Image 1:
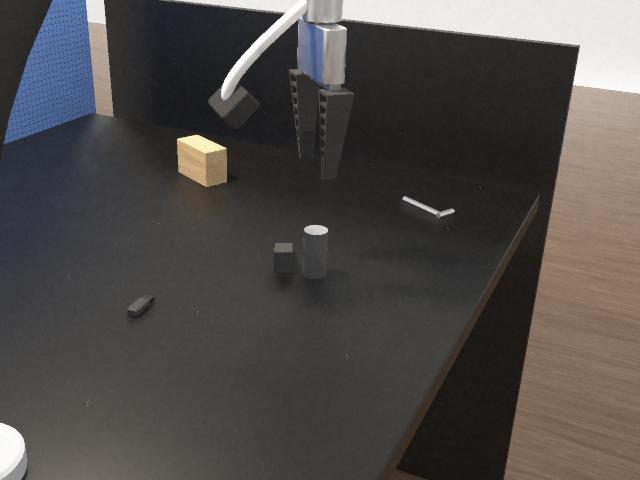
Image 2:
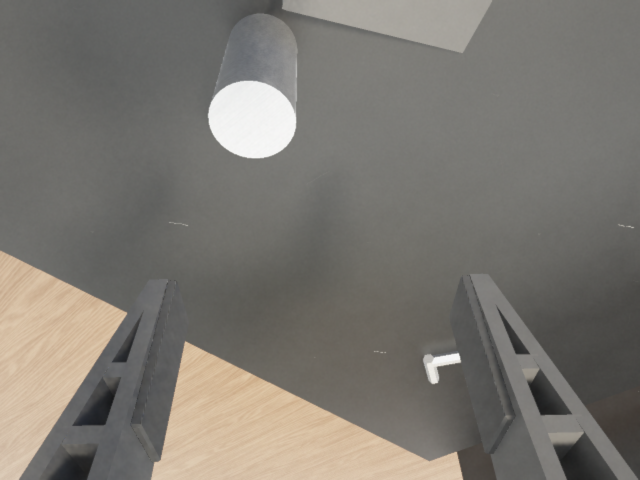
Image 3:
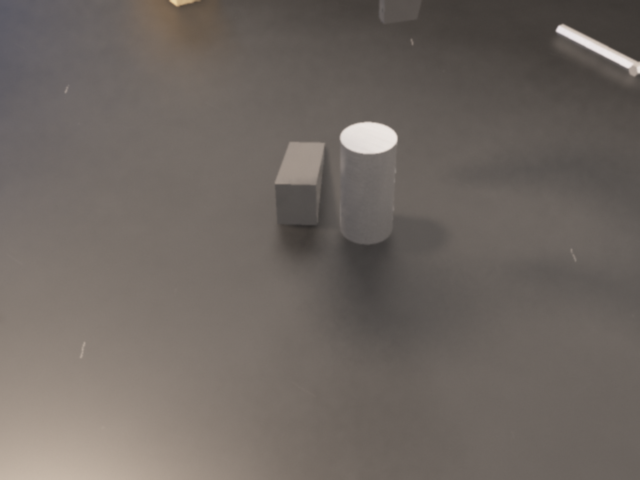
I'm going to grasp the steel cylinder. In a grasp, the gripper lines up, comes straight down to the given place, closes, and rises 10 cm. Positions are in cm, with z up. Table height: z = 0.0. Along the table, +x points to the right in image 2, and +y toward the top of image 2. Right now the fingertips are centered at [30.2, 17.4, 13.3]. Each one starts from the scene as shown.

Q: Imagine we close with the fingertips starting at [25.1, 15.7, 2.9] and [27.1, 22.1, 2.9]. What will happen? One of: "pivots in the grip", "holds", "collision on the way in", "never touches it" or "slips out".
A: slips out

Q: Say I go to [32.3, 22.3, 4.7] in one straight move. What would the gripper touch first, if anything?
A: Nothing

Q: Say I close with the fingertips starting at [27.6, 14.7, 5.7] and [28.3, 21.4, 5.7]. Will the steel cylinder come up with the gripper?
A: Yes.

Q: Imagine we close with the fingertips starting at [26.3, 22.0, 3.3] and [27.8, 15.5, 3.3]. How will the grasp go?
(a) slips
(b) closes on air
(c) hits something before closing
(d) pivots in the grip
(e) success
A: e

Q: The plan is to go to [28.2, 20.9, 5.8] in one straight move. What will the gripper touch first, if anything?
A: Nothing

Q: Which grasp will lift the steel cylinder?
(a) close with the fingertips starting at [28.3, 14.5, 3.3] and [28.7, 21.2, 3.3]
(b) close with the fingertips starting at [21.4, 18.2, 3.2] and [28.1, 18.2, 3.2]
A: (a)

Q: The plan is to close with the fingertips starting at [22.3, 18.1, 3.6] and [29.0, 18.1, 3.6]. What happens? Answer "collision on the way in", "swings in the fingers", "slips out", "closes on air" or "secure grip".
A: collision on the way in

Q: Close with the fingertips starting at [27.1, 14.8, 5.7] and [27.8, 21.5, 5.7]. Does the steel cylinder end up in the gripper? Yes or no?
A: Yes

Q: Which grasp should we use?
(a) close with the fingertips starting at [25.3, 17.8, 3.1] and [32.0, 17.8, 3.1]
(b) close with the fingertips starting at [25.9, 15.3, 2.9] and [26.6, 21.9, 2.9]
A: (a)

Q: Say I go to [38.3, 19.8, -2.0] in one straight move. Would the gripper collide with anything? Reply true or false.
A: true

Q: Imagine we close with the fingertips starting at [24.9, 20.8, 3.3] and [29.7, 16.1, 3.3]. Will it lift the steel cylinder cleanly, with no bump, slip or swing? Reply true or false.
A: true

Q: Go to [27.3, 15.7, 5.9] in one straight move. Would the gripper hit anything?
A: No.
